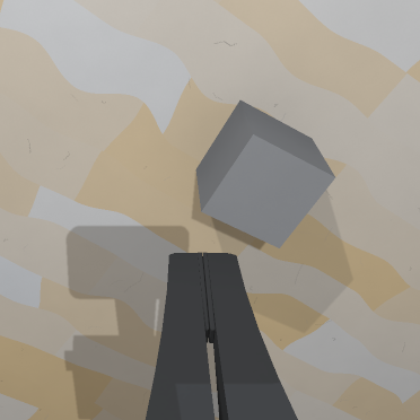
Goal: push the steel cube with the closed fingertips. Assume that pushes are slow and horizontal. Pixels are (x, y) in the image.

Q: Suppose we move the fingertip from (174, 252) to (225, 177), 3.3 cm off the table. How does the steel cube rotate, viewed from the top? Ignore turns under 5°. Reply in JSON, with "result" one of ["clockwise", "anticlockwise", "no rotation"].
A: {"result": "clockwise"}
